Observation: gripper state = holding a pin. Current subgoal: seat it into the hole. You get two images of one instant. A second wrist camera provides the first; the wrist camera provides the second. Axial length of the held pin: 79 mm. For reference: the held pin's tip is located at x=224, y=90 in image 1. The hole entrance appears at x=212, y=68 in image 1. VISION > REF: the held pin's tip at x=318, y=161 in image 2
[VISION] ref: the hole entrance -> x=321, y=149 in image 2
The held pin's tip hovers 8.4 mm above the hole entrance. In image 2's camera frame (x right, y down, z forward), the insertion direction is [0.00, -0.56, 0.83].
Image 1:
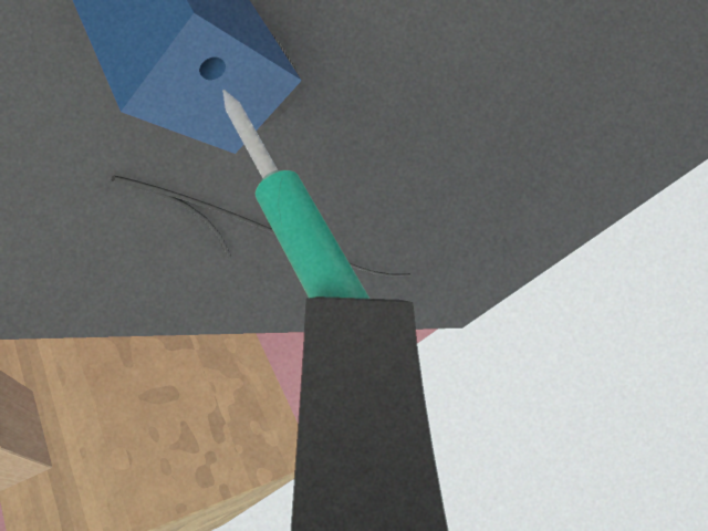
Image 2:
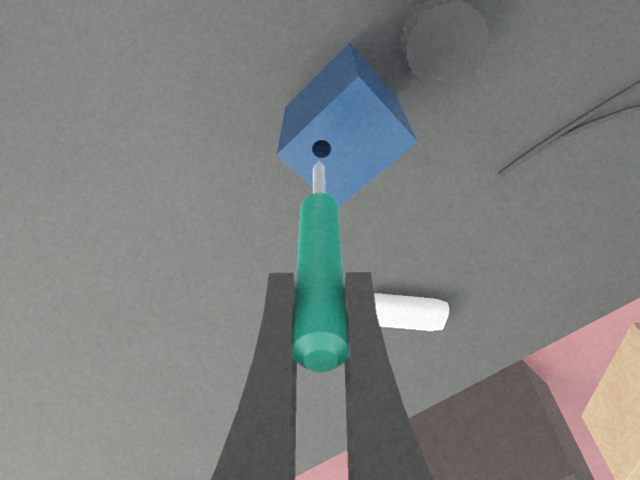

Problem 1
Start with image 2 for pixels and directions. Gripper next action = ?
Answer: It's lined up and straight, so guide it straight in.
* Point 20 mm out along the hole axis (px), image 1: x=246, y=129
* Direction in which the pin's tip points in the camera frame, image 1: [-0.47, -0.80, 0.37]
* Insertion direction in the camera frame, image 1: [-0.47, -0.80, 0.38]
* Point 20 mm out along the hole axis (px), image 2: x=322, y=177
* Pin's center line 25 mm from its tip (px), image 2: x=319, y=201
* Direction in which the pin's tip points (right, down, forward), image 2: [-0.01, -0.56, 0.83]
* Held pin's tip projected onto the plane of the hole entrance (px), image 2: x=318, y=150
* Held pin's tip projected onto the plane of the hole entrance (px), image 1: x=210, y=66
